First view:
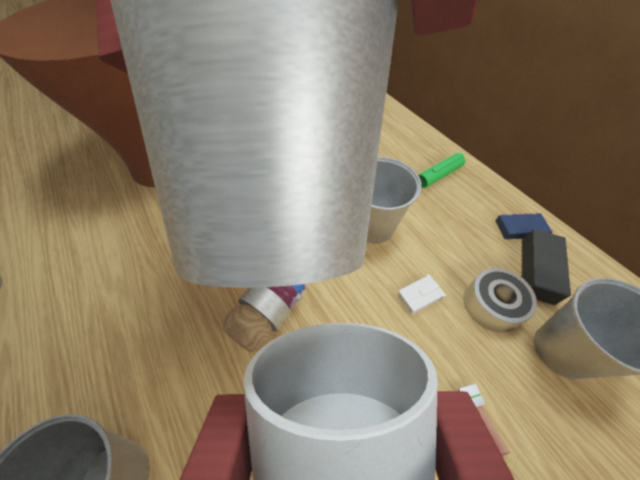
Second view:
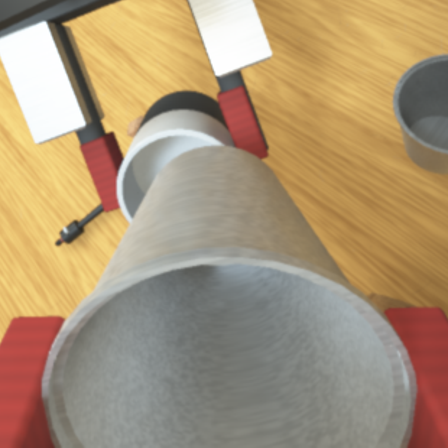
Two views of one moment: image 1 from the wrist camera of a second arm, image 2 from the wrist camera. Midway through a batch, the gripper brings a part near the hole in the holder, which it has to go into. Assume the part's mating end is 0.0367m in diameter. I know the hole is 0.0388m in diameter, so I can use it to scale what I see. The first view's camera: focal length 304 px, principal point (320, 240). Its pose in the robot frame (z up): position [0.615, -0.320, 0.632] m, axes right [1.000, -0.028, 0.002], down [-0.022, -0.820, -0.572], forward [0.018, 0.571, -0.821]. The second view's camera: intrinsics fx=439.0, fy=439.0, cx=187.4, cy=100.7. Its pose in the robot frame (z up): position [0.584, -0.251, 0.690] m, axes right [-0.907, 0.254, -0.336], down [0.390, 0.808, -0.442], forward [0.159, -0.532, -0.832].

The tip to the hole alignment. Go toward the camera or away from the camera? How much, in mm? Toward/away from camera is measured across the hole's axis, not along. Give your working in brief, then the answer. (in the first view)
The first view: tip at (274, 262), hole at (338, 362)
The second view: tip at (215, 208), hole at (180, 191)
Let g be the gap along the axis, d the offset away from the first view's camera, and s the offset to the right in the first view
s ≈ -12.7 mm
In the first view it looks 19.4 mm out along the axis: 0.85 g + 0.53 d + 0.05 s = 19.4
In the second view it looks 9.8 mm across the axis (right is positive): 0.54 d - 0.84 s = 9.8
Solving: g = 24.6 mm, d = -1.6 mm
=> 1.6 mm away

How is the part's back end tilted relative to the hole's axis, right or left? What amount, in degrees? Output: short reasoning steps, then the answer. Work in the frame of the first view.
Tip at (274, 262)
30 mm back along its center line: (267, 110)
If it were straight, that would be at (262, 108)
The difference has a component of 4.0 px right
At about 5.26 px/mm, that's 4.0 / 5.26 = 0.8 mm
Its back end leans asin(0.8 / 30) = 2° that way, so its tip points left
=> 2° right

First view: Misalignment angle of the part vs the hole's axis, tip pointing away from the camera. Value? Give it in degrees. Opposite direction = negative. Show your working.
If it were straight, the part would be seen about 76° from end-on
It's seen about 79° from end-on
Its back end leans 79 - 76 = 3° away from the camera, so its tip points toward the camera
=> -3

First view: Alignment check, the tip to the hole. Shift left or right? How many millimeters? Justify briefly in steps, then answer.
Tip at (274, 262), hole at (338, 362)
Gap along the axis ≈ 24.8 mm
Pushed straight in, it lands at (282, 371)
Its miss has a component of 56.7 px left
Scale that way ≈ 4.46 px/mm
Offset = 56.7 / 4.46 = 12.7 mm
=> 12.7 mm right
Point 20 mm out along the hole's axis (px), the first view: (335, 278)
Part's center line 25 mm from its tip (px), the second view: (219, 272)
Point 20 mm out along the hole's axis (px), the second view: (177, 223)
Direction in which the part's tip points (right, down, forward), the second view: [0.03, -0.30, 0.95]
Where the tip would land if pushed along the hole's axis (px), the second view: (213, 171)

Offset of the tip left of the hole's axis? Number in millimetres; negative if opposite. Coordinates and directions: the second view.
-10.4
